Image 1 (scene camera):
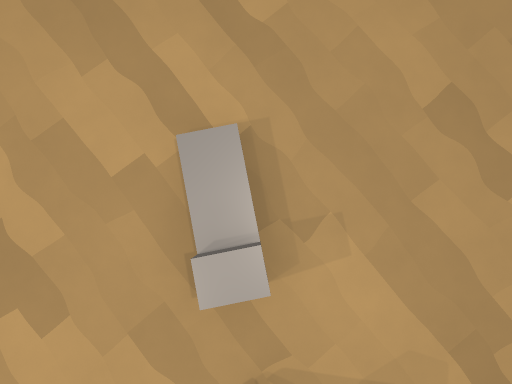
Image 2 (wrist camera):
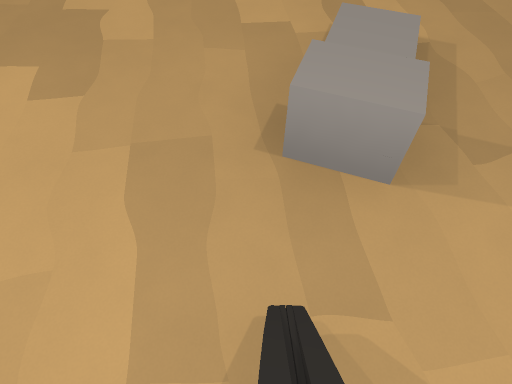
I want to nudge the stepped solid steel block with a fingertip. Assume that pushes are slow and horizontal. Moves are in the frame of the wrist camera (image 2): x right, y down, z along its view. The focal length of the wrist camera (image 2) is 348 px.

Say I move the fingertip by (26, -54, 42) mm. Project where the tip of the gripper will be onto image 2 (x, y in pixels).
(339, 143)

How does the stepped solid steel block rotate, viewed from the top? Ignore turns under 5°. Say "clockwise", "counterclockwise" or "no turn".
no turn

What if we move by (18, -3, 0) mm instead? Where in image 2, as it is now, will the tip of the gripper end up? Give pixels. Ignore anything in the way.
(349, 299)
